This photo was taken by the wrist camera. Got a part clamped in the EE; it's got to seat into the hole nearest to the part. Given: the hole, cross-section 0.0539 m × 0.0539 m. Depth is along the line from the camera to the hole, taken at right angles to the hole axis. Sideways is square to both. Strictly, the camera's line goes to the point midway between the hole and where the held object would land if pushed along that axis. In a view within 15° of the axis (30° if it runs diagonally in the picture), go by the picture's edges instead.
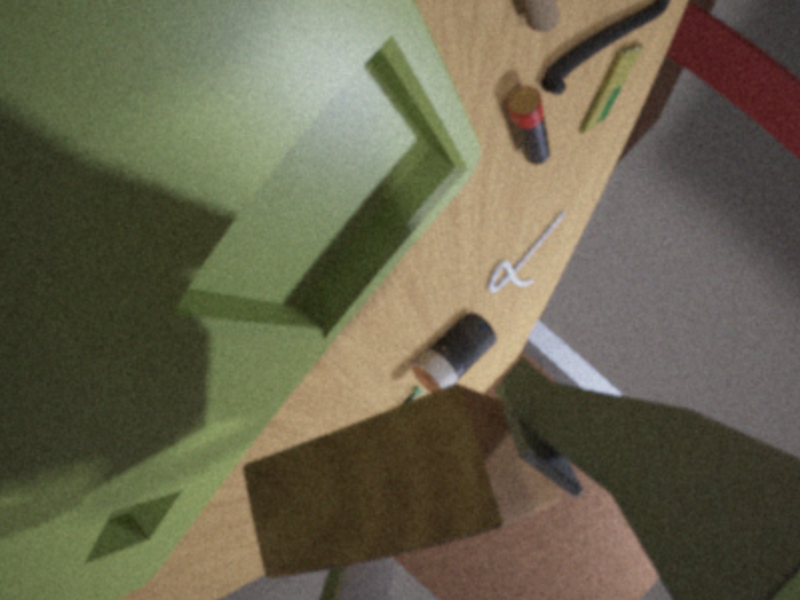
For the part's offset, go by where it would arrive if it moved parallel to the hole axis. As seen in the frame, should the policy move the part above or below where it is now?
Above
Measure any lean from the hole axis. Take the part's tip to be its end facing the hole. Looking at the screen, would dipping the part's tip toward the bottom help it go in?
Yes
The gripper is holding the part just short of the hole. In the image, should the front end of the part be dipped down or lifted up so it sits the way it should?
down
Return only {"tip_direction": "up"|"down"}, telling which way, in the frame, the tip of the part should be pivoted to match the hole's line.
{"tip_direction": "down"}
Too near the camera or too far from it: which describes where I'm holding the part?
Too far from it.
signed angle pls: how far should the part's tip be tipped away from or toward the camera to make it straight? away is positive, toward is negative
-10.2°
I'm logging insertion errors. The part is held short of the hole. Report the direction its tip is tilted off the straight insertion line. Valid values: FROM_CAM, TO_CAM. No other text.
FROM_CAM
